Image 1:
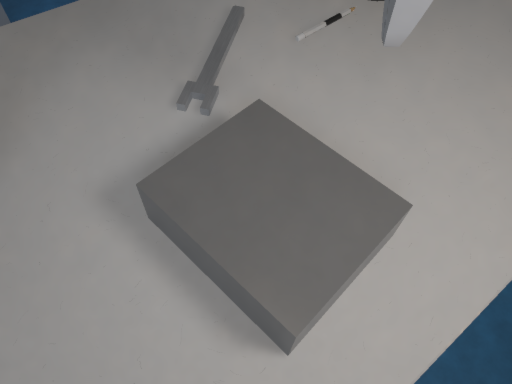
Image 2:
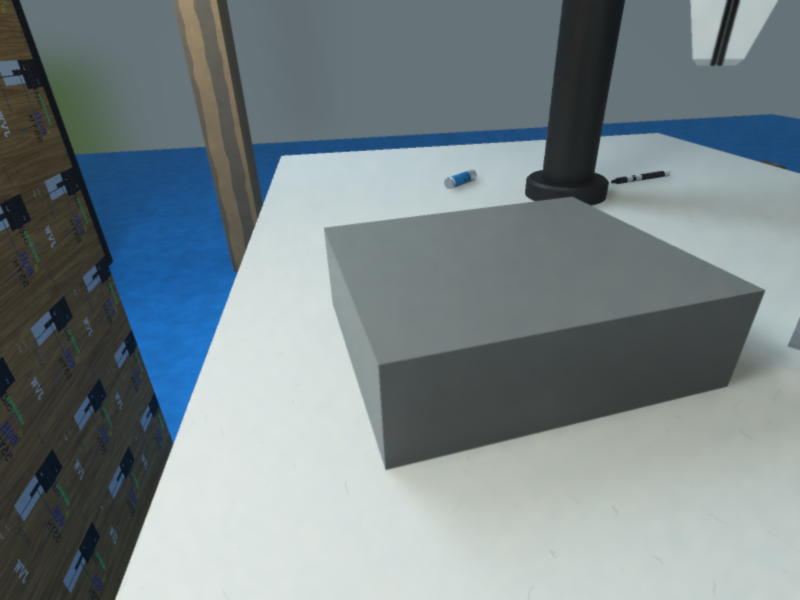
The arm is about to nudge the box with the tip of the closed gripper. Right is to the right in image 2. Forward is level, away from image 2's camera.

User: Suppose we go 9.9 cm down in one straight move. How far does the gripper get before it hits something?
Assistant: All the way
